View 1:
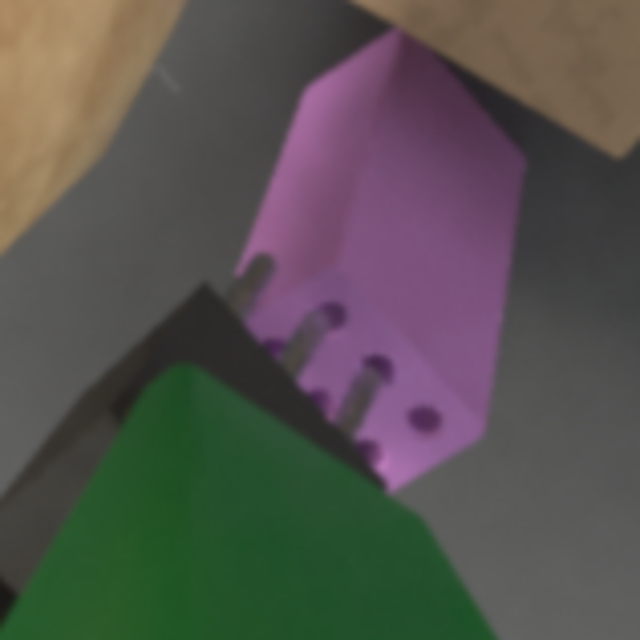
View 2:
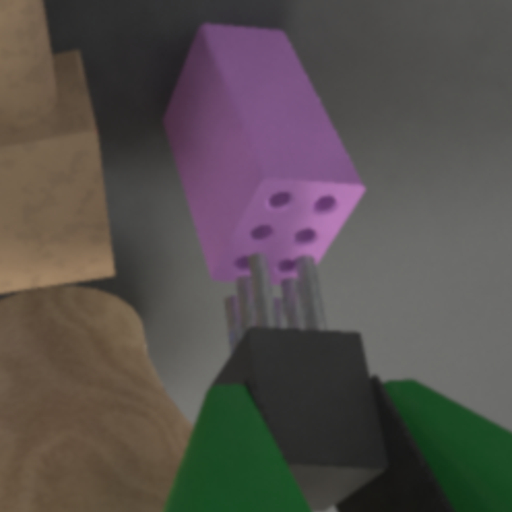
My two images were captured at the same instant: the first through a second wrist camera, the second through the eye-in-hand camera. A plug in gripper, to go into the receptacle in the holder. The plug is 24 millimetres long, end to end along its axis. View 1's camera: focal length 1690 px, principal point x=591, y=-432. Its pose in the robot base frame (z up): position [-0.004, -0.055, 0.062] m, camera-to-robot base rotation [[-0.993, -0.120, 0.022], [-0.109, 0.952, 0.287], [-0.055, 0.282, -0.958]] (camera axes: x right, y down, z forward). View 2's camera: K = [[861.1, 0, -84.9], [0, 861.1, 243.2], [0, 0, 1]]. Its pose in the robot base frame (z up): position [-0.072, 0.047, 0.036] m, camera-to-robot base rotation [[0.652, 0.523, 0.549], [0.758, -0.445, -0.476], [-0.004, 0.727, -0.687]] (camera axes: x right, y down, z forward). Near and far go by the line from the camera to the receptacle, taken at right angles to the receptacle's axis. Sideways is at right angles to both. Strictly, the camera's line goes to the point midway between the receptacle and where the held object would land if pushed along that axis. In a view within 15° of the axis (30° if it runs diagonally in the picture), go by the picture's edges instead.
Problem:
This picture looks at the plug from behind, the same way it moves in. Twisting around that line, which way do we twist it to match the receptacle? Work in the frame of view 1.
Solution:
Clockwise.
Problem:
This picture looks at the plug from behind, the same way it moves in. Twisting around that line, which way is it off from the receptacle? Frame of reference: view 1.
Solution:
Counterclockwise.
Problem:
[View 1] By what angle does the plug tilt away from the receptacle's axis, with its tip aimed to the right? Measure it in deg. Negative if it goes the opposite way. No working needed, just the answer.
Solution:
8
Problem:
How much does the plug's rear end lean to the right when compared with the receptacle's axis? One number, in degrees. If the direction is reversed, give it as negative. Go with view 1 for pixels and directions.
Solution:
-8
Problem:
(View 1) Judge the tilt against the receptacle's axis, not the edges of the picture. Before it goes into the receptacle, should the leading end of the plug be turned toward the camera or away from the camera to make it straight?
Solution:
toward
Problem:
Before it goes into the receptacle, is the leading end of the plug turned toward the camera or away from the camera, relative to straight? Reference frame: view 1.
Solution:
away
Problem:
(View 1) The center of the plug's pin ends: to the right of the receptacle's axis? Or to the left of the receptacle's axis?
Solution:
left
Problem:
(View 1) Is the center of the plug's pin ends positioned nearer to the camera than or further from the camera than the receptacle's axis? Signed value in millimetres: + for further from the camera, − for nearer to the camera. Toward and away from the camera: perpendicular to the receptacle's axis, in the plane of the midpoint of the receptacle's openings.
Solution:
-4
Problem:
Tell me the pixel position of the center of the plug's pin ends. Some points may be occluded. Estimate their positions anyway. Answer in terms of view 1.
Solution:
x=289, y=347
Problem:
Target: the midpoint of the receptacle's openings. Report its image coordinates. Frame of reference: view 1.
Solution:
x=347, y=388
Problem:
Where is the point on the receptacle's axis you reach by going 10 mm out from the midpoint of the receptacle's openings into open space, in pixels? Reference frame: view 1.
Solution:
x=316, y=509
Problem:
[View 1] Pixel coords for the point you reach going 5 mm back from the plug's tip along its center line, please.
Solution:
x=263, y=389
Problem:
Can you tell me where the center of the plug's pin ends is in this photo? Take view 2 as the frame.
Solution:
x=267, y=280
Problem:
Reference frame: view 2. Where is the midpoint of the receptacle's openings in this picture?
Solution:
x=283, y=235
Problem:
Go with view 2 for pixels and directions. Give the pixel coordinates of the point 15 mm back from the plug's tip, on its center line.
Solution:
x=285, y=402
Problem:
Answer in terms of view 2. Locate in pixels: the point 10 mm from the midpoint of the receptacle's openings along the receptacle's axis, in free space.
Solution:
x=311, y=304
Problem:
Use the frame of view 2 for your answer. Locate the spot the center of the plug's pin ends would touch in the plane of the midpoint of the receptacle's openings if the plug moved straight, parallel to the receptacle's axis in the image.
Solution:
x=263, y=269
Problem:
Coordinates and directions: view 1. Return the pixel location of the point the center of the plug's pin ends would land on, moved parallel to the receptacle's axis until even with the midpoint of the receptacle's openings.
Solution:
x=294, y=329
